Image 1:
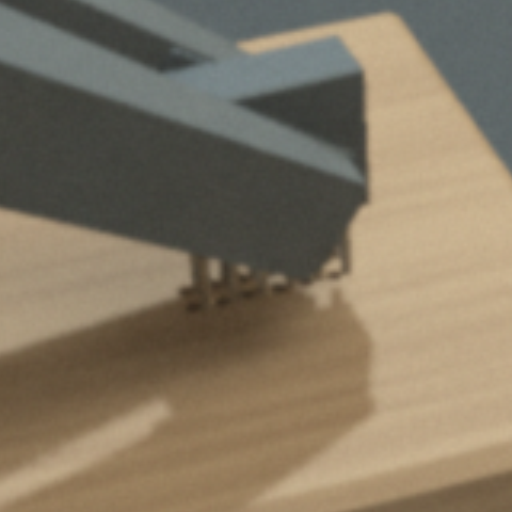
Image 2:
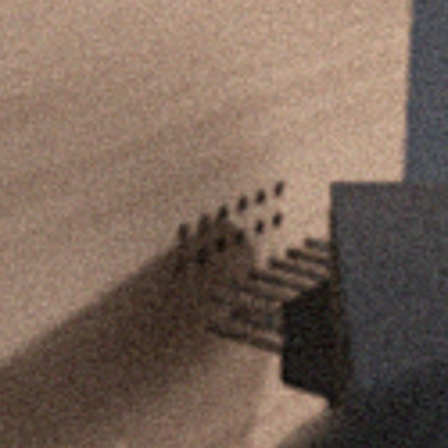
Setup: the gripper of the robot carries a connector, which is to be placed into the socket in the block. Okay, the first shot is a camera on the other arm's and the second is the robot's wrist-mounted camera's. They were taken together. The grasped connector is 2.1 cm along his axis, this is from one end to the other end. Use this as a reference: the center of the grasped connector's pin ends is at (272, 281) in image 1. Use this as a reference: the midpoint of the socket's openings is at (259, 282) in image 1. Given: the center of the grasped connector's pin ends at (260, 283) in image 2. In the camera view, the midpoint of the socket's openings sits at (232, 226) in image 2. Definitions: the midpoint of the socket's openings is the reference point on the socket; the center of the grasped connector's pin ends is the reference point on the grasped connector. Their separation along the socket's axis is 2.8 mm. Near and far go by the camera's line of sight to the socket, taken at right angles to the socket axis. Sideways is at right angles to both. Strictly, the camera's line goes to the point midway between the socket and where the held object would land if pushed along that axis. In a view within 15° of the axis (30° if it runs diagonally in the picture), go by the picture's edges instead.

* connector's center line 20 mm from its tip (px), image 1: (258, 79)
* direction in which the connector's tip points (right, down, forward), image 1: [0.03, 0.76, 0.65]
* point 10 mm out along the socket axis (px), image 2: (339, 256)
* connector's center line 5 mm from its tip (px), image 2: (313, 298)
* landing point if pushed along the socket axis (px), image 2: (231, 274)
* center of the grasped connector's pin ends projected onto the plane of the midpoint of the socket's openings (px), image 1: (274, 307)
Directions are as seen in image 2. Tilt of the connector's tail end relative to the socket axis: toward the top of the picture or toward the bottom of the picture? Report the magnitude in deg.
up, 1°
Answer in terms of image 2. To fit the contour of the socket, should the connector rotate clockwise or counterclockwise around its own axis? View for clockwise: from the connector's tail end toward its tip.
clockwise
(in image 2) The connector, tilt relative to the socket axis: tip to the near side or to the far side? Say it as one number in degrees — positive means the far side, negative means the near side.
0
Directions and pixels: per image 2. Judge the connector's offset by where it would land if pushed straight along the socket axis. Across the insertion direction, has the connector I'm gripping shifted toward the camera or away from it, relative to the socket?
It has shifted away from the camera.
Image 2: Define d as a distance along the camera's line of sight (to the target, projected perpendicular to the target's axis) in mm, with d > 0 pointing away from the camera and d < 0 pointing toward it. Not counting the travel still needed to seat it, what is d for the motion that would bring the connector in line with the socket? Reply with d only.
-1.8
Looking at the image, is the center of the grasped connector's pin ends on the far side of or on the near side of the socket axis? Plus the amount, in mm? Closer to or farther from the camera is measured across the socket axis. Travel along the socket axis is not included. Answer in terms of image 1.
near side, 3.7 mm
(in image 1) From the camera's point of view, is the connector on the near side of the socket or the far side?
The near side.
